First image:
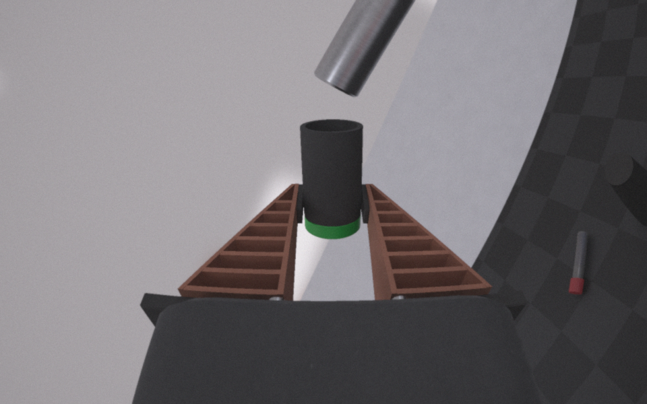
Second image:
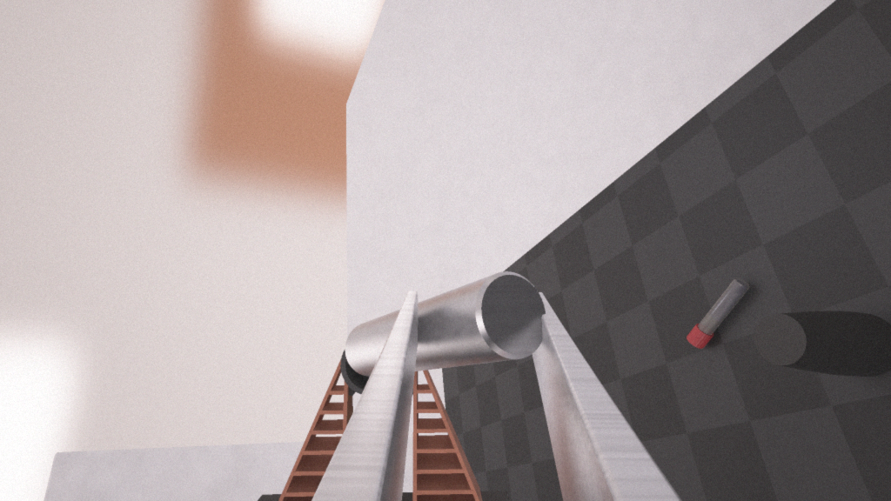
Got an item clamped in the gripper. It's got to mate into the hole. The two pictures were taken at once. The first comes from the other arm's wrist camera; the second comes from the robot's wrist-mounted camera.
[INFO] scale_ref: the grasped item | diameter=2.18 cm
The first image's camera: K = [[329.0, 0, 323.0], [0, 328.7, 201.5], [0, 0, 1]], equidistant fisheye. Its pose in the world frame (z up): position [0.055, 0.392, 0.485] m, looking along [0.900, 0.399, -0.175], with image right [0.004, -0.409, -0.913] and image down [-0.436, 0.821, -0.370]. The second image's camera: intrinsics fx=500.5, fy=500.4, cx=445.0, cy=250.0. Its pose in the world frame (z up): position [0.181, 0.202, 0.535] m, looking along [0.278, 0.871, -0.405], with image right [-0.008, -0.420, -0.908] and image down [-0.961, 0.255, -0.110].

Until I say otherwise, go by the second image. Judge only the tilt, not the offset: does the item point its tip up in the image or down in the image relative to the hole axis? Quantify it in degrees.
Down, 1 deg
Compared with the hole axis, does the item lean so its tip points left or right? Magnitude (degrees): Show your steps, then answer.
Tip at (370, 349)
50 mm back along its center line: (426, 335)
If it were straight, that would be at (345, 334)
The difference has a component of 78.2 px right
At about 3.14 px/mm, that's 78.2 / 3.14 = 24.9 mm
Its back end leans asin(24.9 / 50) = 30° that way, so its tip points left
Final answer: Left, 30 deg
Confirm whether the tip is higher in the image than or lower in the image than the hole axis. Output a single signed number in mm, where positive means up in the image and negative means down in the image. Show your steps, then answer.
Tip at (370, 349), hole at (371, 363)
Gap along the axis ≈ 16.6 mm
Pushed straight in, it lands at (375, 352)
Its miss has a component of 11.0 px up in the image
Scale that way ≈ 2.33 px/mm
Offset = 11.0 / 2.33 = 4.7 mm
Final answer: 4.7
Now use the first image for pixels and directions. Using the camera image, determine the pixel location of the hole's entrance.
(331, 125)
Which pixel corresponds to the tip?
(334, 86)
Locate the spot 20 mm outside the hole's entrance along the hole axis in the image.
(330, 79)
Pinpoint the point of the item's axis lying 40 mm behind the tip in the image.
(380, 8)
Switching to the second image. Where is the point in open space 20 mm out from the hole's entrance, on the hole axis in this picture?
(364, 360)
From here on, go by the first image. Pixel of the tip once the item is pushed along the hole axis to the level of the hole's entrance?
(335, 123)
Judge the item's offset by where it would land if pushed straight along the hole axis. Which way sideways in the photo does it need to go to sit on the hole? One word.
left
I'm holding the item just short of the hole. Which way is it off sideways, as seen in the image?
Right.
